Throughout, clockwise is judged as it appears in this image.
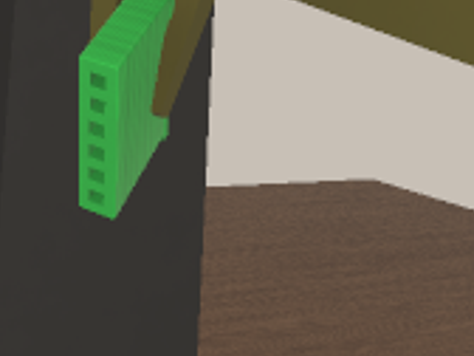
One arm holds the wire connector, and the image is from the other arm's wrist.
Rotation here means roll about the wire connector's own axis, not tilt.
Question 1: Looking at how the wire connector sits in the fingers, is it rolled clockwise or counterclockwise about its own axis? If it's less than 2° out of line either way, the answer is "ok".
Clockwise
